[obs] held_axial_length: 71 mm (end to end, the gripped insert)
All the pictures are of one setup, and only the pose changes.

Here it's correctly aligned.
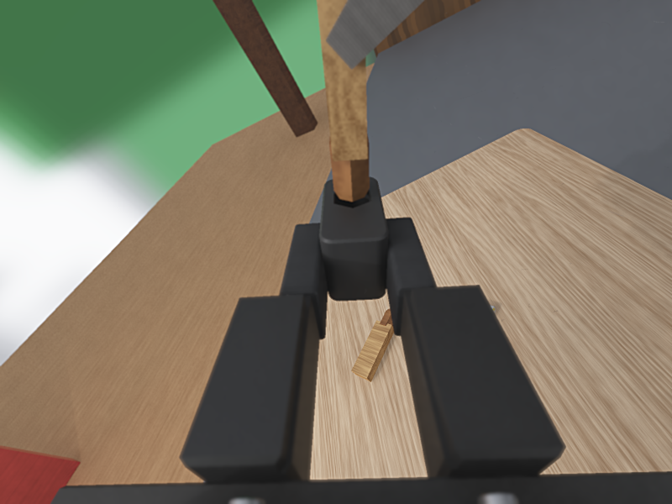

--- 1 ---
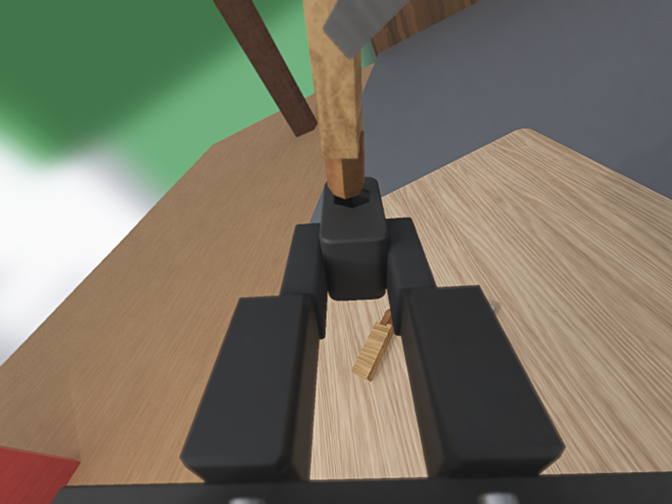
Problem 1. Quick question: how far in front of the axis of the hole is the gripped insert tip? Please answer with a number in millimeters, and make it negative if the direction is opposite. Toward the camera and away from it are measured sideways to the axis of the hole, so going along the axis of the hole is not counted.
-0.2
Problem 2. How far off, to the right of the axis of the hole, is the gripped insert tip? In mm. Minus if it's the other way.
-1.6
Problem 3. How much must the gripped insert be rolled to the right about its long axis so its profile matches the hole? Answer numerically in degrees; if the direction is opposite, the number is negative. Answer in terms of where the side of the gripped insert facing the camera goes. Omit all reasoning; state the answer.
8.6
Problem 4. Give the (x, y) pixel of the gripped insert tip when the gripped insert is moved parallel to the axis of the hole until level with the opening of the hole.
(347, 196)
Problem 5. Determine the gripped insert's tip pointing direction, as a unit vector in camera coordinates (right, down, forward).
[0.07, 0.72, 0.69]
